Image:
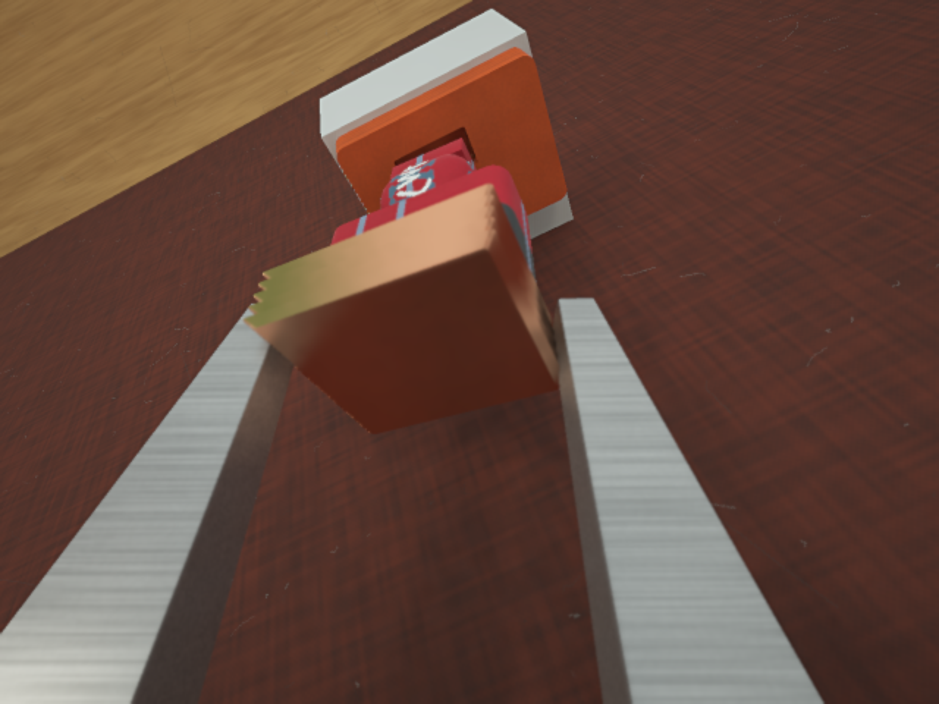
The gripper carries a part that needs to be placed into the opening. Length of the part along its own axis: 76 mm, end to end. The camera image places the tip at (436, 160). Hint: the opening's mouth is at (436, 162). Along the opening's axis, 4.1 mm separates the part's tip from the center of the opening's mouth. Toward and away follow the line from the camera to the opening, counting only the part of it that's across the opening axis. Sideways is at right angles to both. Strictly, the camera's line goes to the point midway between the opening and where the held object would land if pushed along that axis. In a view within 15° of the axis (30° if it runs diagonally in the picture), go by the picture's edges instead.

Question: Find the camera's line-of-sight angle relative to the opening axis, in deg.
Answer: 24
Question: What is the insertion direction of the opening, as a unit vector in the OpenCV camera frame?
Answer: [-0.23, -0.67, 0.71]
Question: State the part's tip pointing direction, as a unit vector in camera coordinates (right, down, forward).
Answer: [0.00, -0.76, 0.65]
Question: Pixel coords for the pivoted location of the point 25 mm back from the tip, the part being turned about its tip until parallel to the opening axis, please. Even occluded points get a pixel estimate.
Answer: (453, 199)
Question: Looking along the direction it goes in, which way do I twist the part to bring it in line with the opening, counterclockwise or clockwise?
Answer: Twist it 3° clockwise.
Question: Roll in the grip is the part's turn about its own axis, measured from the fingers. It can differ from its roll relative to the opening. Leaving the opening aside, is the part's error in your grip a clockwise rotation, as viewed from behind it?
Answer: No
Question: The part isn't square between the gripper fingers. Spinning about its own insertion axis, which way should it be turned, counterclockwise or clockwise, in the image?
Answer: clockwise
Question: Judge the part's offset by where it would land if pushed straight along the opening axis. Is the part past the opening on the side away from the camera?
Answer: No
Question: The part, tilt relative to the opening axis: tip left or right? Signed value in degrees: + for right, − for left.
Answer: 14
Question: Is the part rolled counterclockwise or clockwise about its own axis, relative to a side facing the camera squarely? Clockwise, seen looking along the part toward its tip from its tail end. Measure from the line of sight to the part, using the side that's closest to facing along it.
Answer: counterclockwise
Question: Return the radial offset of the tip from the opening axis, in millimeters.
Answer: 2
